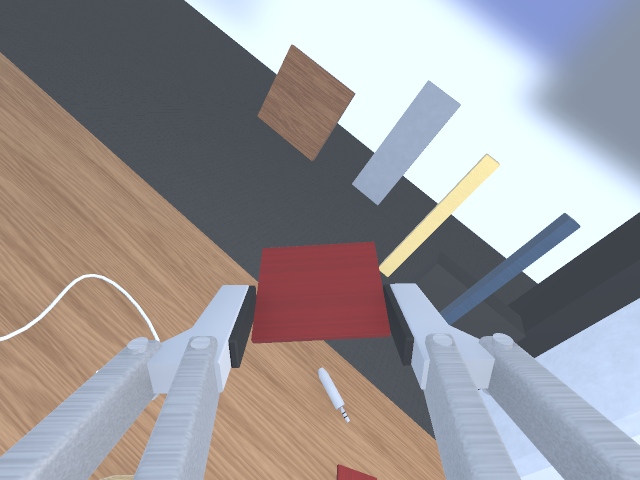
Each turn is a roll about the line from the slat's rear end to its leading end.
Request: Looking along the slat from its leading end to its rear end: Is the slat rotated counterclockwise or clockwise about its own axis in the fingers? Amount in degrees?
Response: Clockwise, 4°
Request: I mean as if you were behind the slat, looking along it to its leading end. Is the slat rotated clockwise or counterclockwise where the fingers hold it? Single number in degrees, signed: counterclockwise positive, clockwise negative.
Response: +4
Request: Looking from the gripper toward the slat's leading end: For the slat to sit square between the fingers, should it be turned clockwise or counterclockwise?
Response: Clockwise
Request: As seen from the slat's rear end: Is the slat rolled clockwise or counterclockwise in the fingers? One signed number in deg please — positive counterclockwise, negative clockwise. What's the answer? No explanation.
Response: +4
